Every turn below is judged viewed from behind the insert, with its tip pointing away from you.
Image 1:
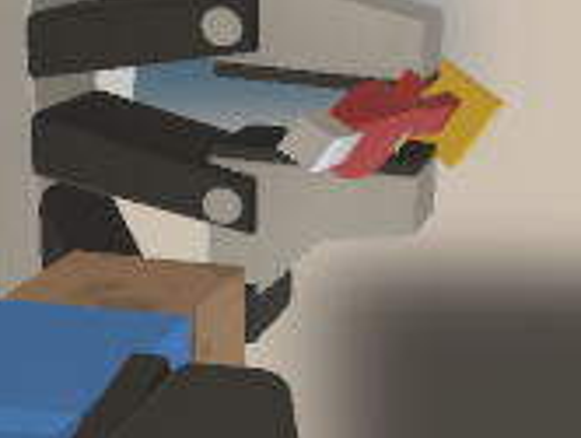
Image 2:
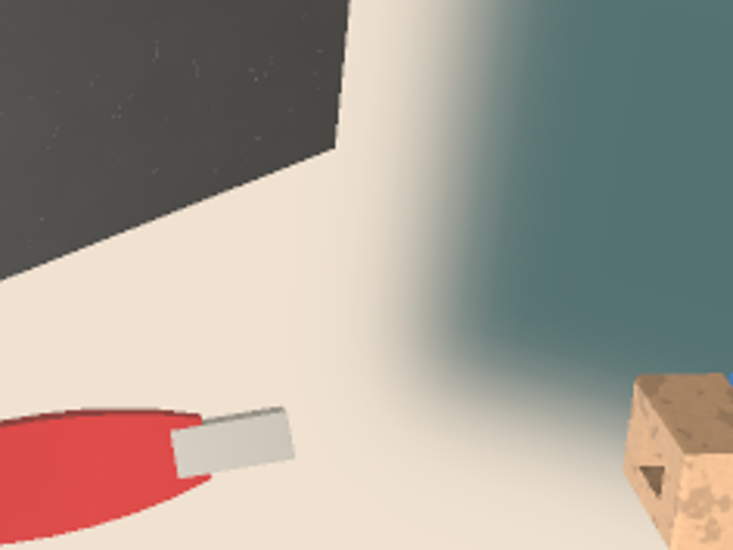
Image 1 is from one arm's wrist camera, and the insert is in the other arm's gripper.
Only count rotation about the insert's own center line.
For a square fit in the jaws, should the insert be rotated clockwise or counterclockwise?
clockwise

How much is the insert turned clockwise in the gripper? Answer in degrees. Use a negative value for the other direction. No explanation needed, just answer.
-31
